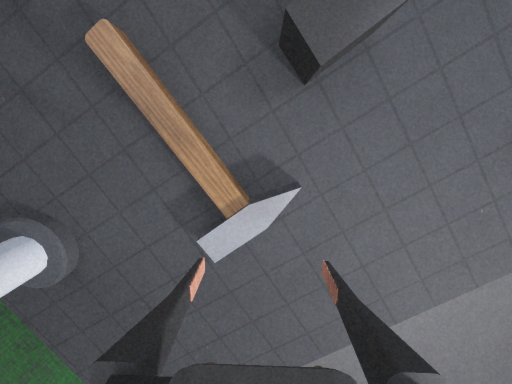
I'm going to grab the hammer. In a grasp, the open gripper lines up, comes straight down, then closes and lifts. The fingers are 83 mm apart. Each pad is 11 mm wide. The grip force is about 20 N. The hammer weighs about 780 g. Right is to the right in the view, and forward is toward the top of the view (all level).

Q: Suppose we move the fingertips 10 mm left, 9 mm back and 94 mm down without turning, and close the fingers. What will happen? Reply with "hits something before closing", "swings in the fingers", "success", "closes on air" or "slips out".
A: hits something before closing
